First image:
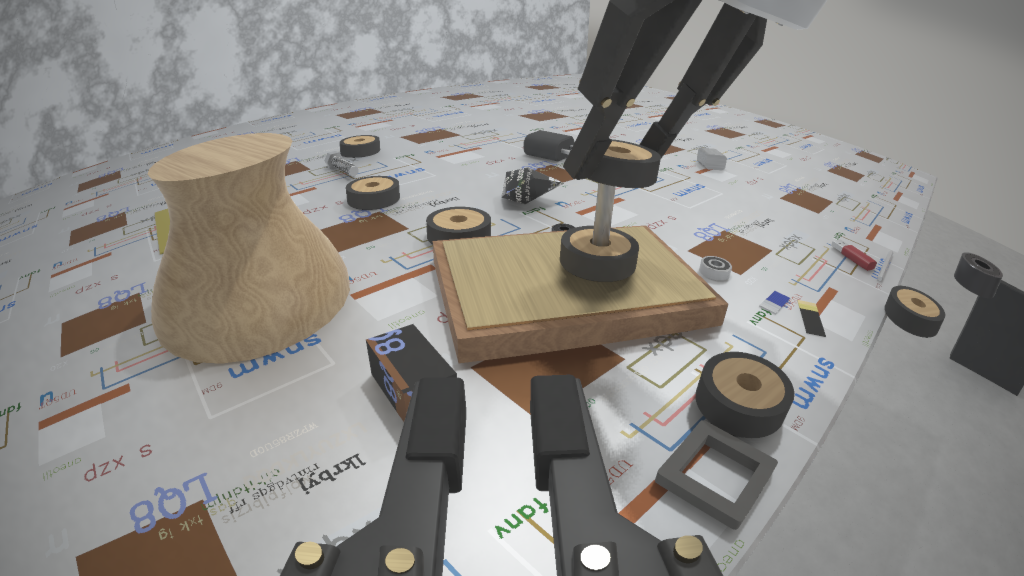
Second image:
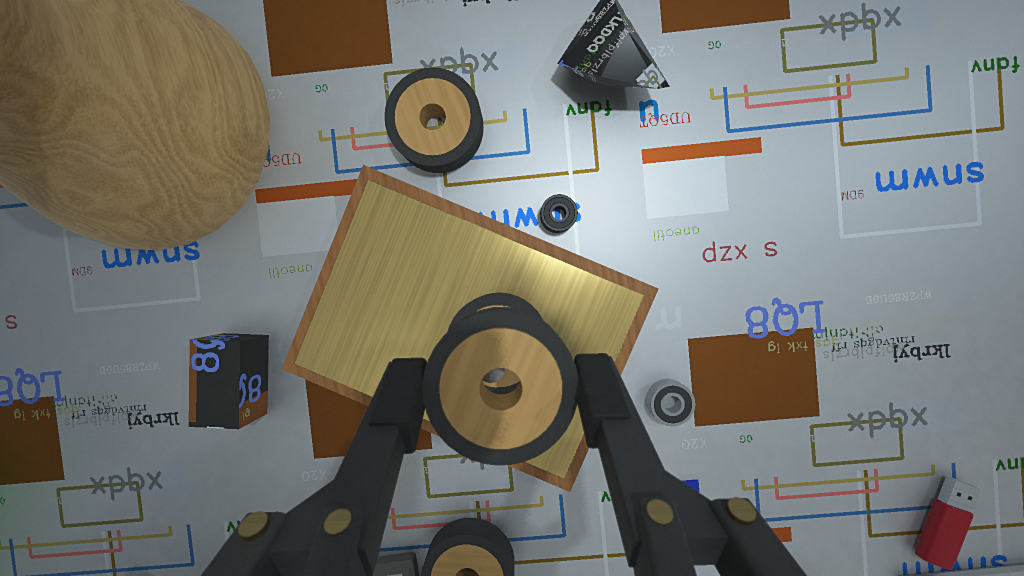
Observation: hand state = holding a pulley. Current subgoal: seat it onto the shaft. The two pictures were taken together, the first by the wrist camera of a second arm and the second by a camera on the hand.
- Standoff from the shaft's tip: 1.1 mm
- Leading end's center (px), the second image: [501, 375]
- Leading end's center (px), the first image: [615, 174]
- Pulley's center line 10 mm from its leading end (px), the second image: [501, 385]
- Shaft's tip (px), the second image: [490, 368]
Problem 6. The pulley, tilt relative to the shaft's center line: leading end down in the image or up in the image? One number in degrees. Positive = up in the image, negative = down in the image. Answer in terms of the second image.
1
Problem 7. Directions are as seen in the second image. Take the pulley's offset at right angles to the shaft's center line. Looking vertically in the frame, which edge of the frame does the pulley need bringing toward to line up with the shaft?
The top edge
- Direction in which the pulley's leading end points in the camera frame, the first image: [-0.07, 0.86, 0.51]
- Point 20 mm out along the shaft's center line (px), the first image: [611, 138]
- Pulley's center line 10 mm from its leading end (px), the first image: [618, 155]
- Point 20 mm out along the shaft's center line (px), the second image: [484, 386]
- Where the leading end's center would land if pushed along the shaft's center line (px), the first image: [615, 176]
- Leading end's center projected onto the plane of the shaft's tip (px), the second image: [501, 374]
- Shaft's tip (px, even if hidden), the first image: [607, 176]
